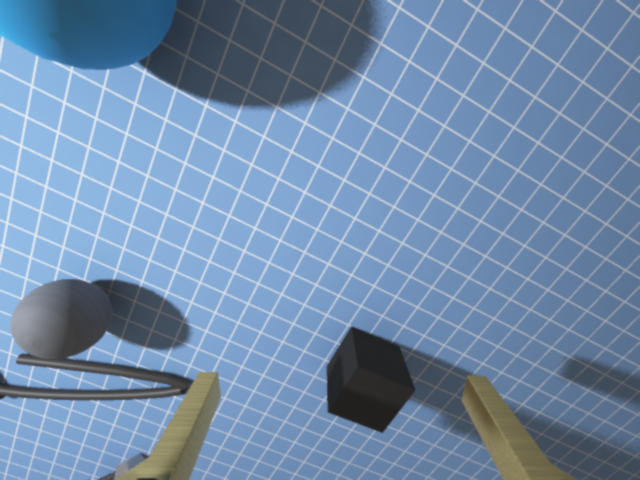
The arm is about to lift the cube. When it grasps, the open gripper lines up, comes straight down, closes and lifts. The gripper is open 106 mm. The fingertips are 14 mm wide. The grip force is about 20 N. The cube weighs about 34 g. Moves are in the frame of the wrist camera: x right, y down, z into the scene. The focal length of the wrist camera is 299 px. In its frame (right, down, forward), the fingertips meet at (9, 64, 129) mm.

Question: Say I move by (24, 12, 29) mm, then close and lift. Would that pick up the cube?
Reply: Yes

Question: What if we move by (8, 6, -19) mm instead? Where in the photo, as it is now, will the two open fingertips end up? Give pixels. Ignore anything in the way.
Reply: (223, 426) and (510, 430)

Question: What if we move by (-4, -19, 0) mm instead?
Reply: (211, 342) and (455, 345)
